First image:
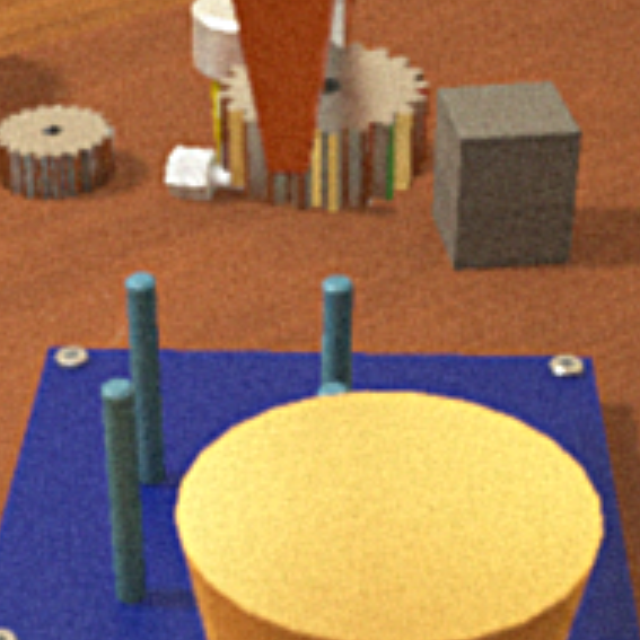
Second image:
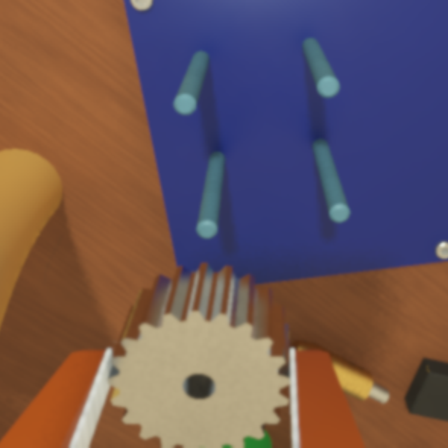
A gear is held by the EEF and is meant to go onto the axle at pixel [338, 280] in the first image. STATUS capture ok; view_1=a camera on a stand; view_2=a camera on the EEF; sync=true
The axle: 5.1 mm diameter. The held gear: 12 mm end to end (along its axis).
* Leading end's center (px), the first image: (322, 161)
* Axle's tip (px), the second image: (340, 214)
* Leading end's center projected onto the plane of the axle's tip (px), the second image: (219, 222)
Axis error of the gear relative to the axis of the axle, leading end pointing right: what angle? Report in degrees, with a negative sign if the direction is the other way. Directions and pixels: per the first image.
0
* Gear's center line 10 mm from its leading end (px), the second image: (200, 376)
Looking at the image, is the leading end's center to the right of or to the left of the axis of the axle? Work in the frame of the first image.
Left
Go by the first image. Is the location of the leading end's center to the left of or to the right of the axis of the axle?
Left
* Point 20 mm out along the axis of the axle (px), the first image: (339, 173)
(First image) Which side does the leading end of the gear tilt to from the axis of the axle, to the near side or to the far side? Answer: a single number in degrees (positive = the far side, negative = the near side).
2
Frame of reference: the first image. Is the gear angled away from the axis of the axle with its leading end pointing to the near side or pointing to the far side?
Far side
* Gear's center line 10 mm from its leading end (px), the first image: (323, 98)
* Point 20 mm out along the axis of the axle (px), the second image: (354, 264)
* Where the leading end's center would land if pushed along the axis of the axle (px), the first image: (321, 376)
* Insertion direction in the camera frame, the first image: [0.02, 0.83, 0.56]
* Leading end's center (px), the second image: (207, 332)
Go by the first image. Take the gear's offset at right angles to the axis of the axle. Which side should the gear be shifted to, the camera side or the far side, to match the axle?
The far side, 29.8 mm.
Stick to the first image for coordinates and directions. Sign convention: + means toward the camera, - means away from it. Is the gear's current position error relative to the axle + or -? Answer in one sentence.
The error is +.
